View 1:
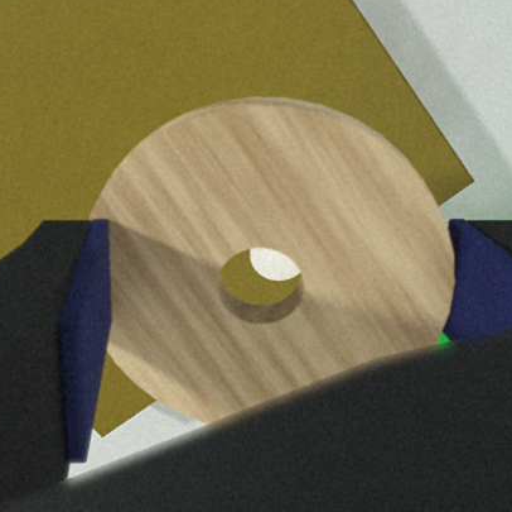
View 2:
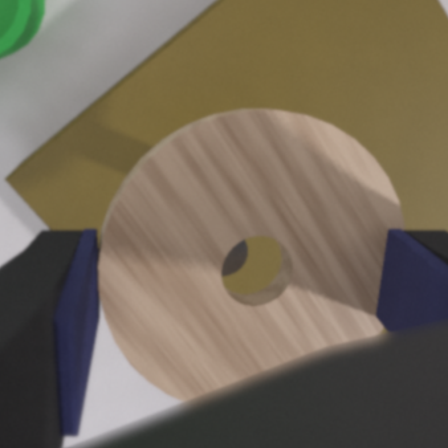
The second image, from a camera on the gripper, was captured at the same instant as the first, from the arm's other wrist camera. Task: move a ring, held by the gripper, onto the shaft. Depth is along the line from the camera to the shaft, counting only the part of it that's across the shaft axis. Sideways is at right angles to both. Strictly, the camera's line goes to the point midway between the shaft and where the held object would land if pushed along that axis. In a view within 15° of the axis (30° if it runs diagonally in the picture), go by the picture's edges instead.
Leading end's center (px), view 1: x=260, y=269
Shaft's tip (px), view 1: x=280, y=253
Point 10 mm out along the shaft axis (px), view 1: x=293, y=284
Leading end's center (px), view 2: x=247, y=261
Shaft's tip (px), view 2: x=222, y=252
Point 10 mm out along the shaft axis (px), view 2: x=231, y=279
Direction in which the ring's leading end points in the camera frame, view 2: [-0.13, -0.24, 0.96]
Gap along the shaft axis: 4.5 mm
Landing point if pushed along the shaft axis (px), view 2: x=243, y=250
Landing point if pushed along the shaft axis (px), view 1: x=256, y=255
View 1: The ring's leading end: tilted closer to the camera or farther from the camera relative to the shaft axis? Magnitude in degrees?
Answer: 1.2 degrees closer
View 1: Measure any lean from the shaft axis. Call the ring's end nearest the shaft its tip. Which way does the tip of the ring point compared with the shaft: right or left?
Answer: Right
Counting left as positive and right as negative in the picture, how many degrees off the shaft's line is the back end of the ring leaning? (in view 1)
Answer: 8.6°
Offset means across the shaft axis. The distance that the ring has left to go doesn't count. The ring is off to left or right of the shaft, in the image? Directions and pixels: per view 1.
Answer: Left
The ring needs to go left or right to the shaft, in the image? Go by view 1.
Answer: Right
